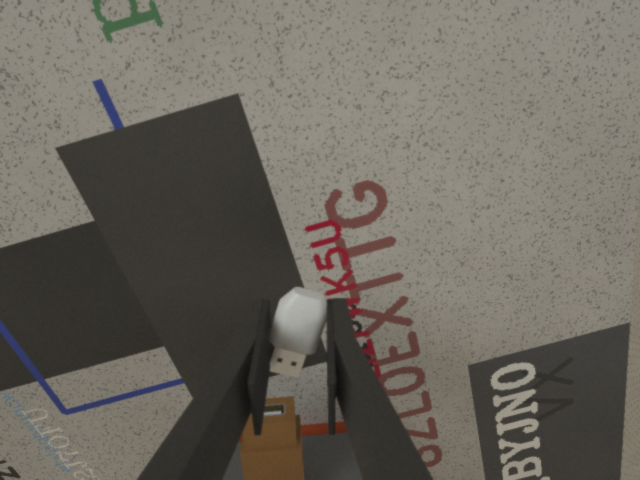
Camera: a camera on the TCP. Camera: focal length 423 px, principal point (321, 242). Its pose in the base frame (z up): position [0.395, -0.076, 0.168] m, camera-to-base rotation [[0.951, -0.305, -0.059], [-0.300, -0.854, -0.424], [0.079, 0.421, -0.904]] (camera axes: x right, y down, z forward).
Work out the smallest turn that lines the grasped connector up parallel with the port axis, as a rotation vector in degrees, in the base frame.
[5, -2, 20]
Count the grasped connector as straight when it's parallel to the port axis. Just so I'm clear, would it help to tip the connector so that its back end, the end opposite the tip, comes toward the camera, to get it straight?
Yes
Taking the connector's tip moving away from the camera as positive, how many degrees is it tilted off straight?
-4°
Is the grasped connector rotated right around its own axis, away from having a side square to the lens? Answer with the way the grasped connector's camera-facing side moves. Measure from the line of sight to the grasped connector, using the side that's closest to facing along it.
Yes
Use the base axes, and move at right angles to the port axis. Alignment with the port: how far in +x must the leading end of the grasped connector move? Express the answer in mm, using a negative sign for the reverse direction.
-7.1
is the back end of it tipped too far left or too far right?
right
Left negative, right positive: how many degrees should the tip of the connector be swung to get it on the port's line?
20°
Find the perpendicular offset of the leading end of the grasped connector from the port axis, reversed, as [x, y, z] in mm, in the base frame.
[-7.1, 2.0, -5.7]
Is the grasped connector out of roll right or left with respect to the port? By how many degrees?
Left, 4°
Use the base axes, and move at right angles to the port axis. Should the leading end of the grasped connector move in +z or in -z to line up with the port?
-z
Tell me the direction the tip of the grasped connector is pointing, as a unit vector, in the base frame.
[-0.58, -0.81, 0.10]
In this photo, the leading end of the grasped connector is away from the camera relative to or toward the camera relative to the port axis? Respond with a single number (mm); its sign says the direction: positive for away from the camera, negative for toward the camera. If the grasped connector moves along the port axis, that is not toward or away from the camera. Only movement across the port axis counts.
-6.3
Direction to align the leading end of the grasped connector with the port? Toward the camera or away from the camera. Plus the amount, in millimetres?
Away, 6.3 mm
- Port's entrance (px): (268, 410)
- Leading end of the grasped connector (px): (282, 371)
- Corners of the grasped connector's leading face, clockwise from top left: (267, 363), (298, 371), (298, 378), (266, 370)
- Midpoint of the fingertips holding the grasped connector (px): (298, 323)
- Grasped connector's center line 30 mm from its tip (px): (306, 301)
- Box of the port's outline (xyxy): [253, 404, 283, 416]
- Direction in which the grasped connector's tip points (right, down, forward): [-0.30, 0.91, 0.29]
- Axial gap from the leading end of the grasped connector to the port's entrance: 24.8 mm
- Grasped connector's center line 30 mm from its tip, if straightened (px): (276, 302)
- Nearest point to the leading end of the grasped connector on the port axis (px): (263, 362)
